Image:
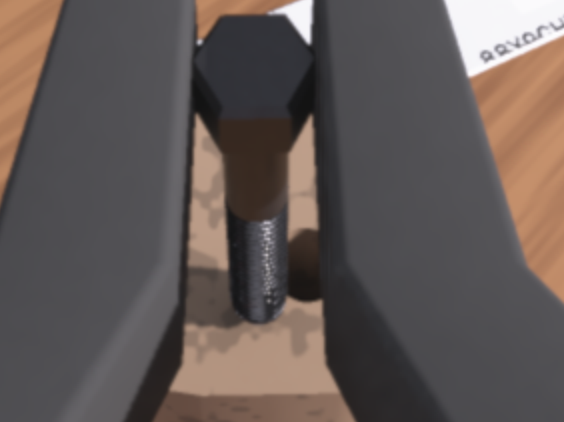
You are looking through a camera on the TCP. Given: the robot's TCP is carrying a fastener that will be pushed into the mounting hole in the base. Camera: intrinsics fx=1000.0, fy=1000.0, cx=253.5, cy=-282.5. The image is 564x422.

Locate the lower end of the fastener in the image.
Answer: (258, 295)
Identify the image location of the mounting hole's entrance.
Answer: (306, 264)
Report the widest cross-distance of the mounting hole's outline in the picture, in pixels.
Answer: 76
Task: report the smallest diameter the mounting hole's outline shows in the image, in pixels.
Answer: 71
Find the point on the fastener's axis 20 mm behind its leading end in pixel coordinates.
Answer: (256, 170)
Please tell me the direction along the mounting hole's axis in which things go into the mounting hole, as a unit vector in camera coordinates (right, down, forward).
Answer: [0.00, 0.80, 0.60]
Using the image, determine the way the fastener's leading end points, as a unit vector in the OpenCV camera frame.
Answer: [0.01, 0.80, 0.60]
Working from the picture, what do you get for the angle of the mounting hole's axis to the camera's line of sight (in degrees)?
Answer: 24.5
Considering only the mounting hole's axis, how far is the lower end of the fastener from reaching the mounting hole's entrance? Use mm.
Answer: 1.3 mm
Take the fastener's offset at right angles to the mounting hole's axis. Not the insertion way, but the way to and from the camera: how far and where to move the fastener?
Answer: 3.4 mm farther from the camera
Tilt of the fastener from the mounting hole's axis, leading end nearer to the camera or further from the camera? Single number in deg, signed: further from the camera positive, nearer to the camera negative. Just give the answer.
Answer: -0.1
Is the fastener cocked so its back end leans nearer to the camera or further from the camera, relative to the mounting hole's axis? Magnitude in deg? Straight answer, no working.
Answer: 0.1° further
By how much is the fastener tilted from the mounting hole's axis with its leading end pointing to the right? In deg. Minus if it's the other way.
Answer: 0.7
